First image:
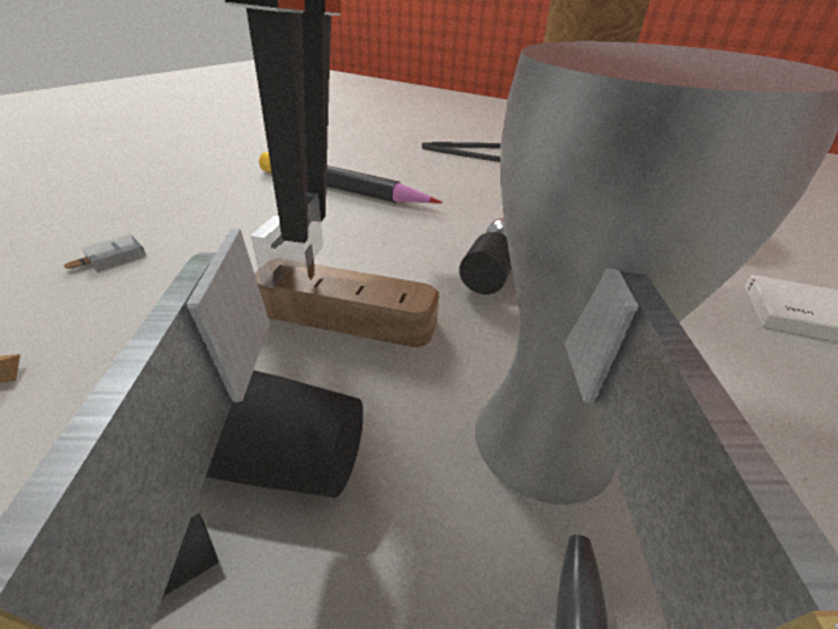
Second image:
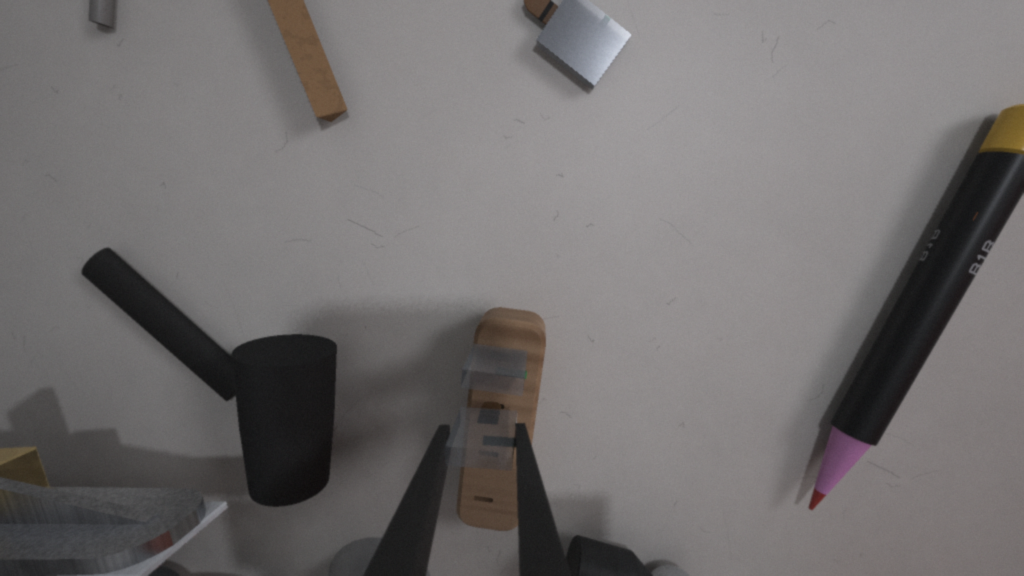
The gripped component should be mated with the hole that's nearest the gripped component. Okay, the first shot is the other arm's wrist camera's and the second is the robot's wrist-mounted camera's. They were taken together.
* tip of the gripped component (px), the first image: (312, 277)
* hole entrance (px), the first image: (318, 282)
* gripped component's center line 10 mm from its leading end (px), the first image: (309, 253)
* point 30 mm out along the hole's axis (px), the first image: (308, 206)
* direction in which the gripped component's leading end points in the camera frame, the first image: [-0.03, 0.79, 0.61]
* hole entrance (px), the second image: (494, 405)
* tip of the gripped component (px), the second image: (492, 402)
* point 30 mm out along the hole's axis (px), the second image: (480, 462)
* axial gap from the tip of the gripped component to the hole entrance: 2 mm
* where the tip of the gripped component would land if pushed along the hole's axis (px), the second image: (493, 399)
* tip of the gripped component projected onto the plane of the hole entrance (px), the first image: (312, 282)

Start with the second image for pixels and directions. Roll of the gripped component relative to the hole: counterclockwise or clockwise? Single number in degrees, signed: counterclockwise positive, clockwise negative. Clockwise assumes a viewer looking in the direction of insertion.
5

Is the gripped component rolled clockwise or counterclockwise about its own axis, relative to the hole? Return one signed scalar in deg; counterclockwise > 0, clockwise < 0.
5

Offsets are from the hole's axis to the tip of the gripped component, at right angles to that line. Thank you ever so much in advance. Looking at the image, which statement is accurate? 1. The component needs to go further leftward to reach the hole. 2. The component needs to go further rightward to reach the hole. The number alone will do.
2

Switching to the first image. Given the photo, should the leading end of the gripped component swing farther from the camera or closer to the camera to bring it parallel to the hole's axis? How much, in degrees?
0°

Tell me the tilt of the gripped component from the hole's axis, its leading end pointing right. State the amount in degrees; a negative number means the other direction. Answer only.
0
